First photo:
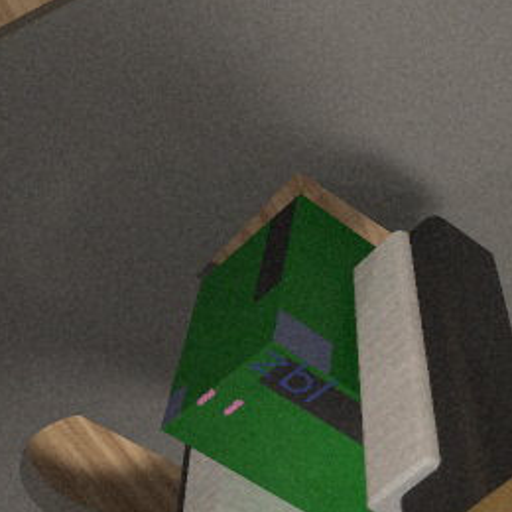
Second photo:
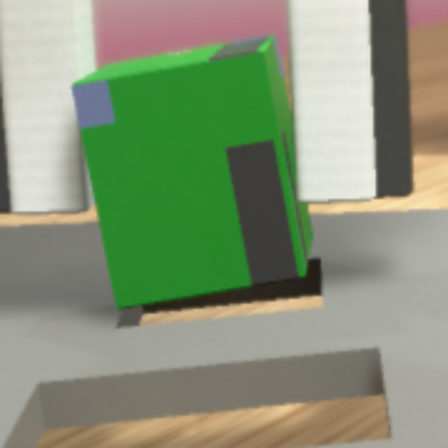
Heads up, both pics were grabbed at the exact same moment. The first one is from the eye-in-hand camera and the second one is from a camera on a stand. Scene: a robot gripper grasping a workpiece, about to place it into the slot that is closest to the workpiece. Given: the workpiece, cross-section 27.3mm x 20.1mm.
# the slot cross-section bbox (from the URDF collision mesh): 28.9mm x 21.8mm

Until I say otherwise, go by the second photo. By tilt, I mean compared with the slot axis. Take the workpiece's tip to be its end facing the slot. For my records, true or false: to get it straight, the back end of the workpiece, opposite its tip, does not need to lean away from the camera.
True
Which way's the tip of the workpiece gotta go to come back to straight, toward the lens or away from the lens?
Away
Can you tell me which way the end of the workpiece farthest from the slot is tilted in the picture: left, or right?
Left
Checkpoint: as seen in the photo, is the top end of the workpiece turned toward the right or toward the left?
left
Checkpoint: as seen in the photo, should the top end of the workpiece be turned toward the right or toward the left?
right
